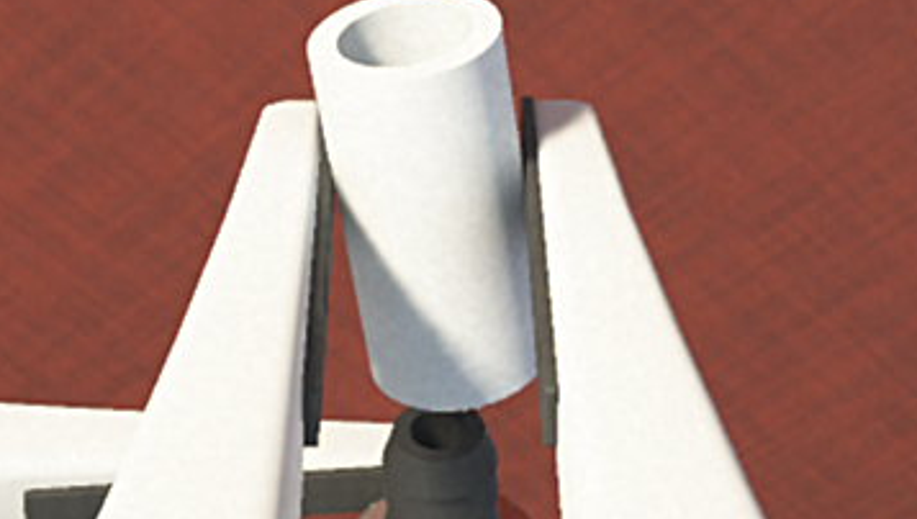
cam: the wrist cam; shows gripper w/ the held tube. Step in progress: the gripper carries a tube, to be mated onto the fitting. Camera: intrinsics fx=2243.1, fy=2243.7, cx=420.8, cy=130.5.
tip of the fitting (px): (438, 429)
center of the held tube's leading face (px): (460, 358)
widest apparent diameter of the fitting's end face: 93 px
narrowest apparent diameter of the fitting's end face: 63 px
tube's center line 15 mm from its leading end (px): (430, 187)
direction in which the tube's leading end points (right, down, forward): [0.15, 0.86, 0.49]
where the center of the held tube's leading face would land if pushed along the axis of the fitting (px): (462, 438)
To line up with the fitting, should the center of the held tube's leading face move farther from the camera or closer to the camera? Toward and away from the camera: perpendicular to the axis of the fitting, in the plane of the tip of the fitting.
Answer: farther
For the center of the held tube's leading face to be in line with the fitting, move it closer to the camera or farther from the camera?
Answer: farther
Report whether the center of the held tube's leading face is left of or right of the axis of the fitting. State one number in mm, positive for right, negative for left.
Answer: +2
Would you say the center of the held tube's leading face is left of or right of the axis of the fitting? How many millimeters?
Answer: 2 mm right
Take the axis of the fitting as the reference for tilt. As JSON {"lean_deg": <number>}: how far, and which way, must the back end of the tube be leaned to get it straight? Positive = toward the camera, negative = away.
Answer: {"lean_deg": 6}
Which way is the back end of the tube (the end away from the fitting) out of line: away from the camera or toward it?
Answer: Away from the camera
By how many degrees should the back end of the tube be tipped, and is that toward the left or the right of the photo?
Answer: 7°, toward the right.
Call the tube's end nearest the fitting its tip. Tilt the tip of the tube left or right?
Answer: Left
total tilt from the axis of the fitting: 9°
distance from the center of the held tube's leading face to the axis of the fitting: 2 mm
